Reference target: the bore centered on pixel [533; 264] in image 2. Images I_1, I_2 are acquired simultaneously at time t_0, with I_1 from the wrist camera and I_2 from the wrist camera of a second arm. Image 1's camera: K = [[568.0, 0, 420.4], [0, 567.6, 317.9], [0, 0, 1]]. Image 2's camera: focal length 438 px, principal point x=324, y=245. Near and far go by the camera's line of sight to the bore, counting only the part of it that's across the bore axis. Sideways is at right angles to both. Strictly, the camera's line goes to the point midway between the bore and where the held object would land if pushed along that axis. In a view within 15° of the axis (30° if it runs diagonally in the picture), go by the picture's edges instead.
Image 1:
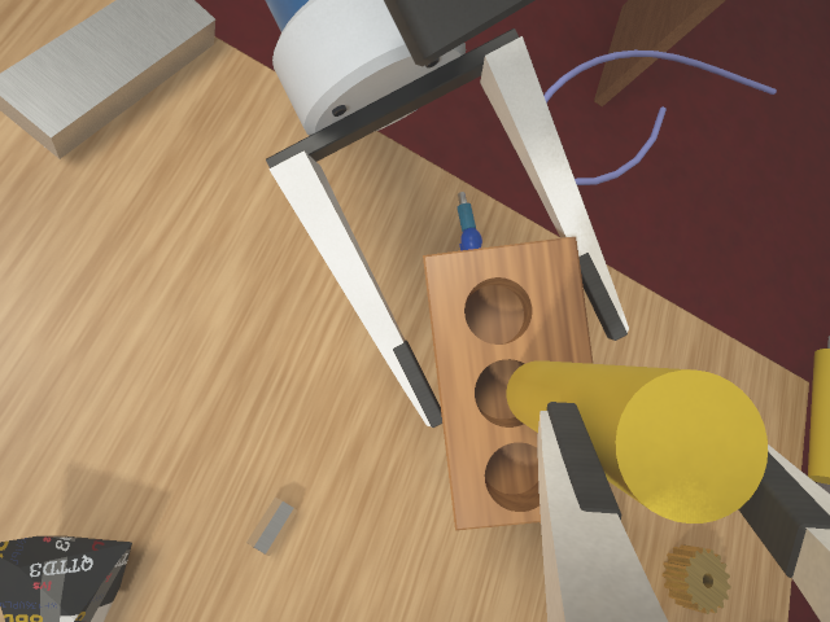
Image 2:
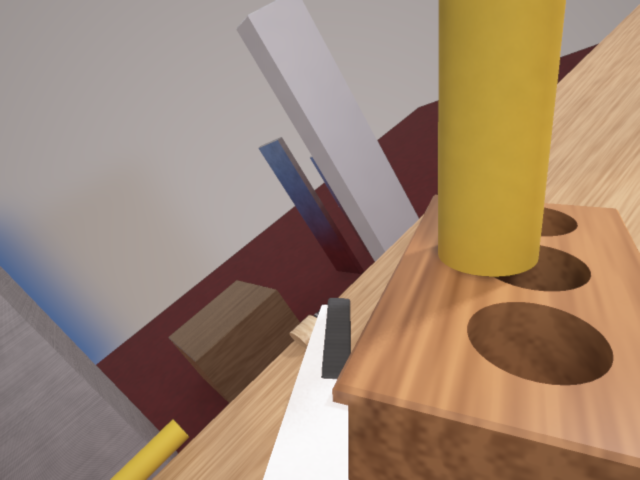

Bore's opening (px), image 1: x=508, y=393
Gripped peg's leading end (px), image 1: x=539, y=393
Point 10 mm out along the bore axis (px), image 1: x=511, y=395
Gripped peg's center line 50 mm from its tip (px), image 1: x=581, y=408
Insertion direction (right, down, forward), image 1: [0.06, 0.06, 1.00]
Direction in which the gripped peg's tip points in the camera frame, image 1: [0.00, 0.06, 1.00]
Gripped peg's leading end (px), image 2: x=486, y=253
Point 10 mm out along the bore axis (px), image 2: x=540, y=224
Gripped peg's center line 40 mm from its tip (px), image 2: x=495, y=74
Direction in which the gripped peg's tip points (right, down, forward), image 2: [0.10, 0.91, 0.41]
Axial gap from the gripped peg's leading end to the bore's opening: 0.8 mm
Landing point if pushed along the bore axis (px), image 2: x=486, y=256
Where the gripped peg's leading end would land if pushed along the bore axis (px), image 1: x=539, y=393
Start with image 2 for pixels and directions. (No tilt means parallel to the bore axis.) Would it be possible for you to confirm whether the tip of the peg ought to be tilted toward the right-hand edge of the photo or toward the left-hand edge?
It ought to be tilted toward the left-hand edge.
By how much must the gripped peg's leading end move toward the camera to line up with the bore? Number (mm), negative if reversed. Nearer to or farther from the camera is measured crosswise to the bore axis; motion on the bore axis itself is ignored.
1.0
